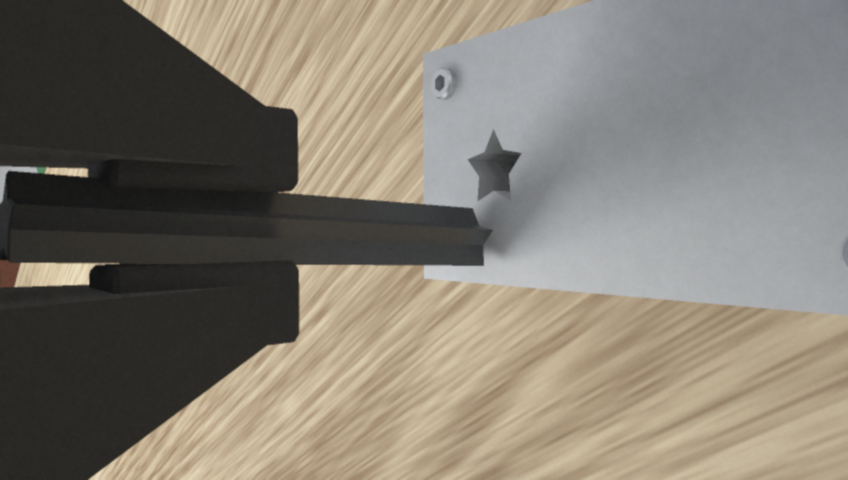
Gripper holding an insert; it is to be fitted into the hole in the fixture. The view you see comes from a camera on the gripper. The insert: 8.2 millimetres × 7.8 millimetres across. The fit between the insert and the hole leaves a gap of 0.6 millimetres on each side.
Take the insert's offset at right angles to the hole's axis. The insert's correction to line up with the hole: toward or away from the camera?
Toward
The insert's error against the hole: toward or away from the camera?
Away
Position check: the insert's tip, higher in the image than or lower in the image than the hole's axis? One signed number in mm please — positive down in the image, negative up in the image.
10
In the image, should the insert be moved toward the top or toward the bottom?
Top
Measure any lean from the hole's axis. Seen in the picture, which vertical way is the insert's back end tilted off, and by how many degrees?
Up, 3°
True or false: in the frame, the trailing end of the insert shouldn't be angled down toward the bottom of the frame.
False
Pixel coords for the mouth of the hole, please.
(493, 168)
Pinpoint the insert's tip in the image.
(472, 239)
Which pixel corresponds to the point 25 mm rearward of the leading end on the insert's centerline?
(313, 233)
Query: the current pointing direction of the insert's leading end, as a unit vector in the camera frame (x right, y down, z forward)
[0.77, 0.03, 0.64]
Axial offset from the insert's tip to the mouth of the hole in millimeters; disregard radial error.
2 mm
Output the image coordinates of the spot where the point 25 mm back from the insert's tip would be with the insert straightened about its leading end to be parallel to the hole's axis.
(313, 243)
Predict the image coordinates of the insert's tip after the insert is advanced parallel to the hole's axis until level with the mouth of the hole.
(480, 239)
